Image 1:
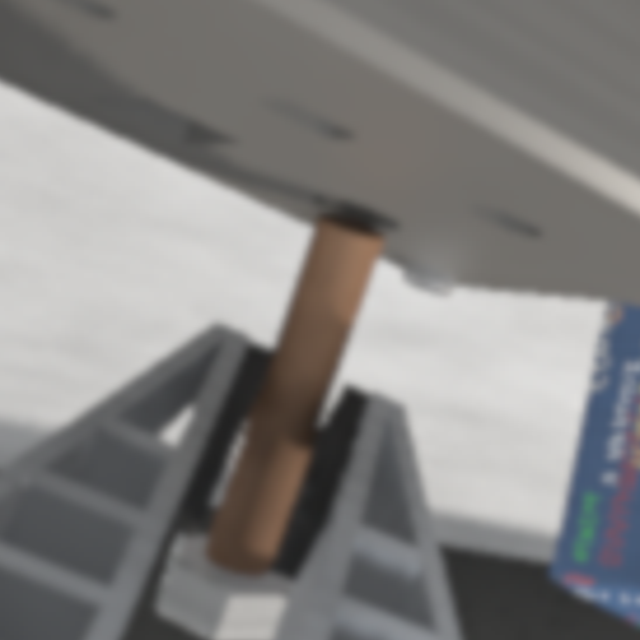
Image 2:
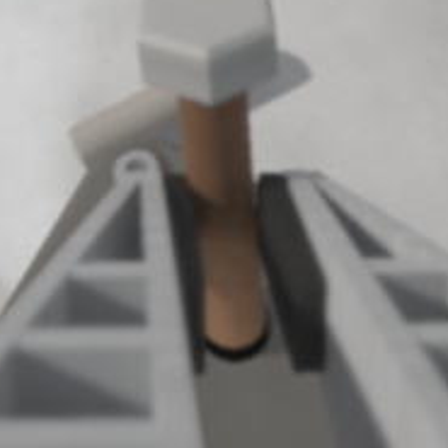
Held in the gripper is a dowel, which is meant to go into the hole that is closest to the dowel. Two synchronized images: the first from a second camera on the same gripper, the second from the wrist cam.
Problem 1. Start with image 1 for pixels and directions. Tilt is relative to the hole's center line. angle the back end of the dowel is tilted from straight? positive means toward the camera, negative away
-22°
